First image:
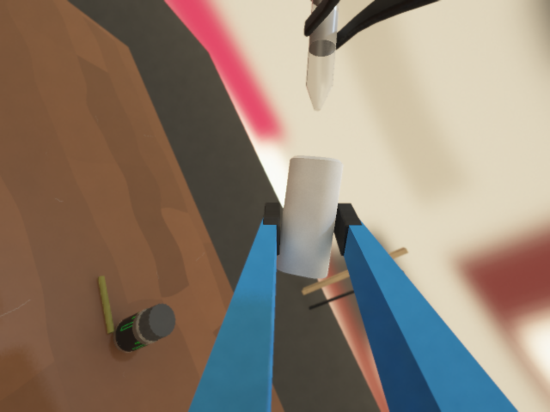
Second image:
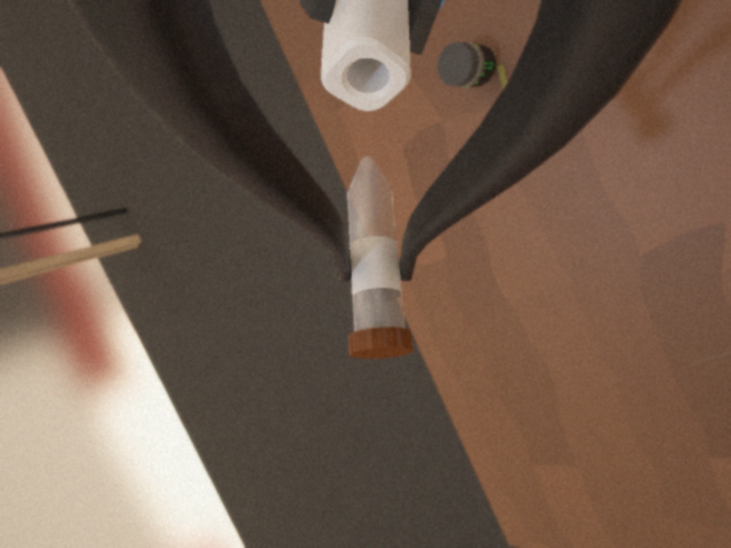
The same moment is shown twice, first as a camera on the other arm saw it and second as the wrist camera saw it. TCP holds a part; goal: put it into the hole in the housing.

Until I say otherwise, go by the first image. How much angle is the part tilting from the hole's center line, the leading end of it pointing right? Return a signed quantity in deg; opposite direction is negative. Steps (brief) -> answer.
Leading end at (317, 109)
30 mm back along its center line: (321, 50)
If it were straight, that would be at (325, 51)
The difference has a component of 3.7 px left
At about 1.94 px/mm, that's 3.7 / 1.94 = 1.9 mm
Its rear end leans asin(1.9 / 30) = 4° that way, so its leading end points right
So: 4
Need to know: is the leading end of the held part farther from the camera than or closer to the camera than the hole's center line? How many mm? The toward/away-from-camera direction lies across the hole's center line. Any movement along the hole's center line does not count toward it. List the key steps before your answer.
The first image: leading end at (317, 109), hole at (316, 160)
The second image: leading end at (367, 159), hole at (368, 80)
Let g be the gap along the axis, d the offset away from the first image's camera, and s the offset to the right in the first image
s ≈ -3.1 mm
In the first image it looks 26.1 mm out along the axis: 0.98 g - 0.18 d = 26.1
In the second image it looks 23.2 mm out along the axis: 0.69 g + 0.63 d - 0.37 s = 23.2
Solving: g = 27.5 mm, d = 4.9 mm
So: Farther, 4.9 mm
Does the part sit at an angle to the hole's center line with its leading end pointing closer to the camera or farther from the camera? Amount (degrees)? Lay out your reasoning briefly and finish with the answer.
Leading end at (317, 109)
30 mm back along its center line: (321, 50)
If it were straight, that would be at (325, 51)
The difference has a component of 0.9 px closer to the camera
At about 1.24 px/mm, that's 0.9 / 1.24 = 0.7 mm
Its rear end leans asin(0.7 / 30) = 1° that way, so its leading end points farther from the camera
So: Farther, 1 deg
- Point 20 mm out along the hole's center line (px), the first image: (321, 121)
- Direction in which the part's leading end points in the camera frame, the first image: [-0.07, 1.00, 0.07]
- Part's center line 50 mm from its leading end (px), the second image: (378, 307)
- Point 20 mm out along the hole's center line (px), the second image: (367, 128)
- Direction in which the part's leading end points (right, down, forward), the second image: [-0.07, -0.94, 0.34]
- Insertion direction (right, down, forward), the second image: [0.00, -0.93, 0.35]
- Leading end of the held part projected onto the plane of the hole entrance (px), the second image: (368, 94)
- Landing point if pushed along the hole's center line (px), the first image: (310, 162)
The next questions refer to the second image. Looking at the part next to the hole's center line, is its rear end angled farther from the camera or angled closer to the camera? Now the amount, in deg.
Farther, 1 deg
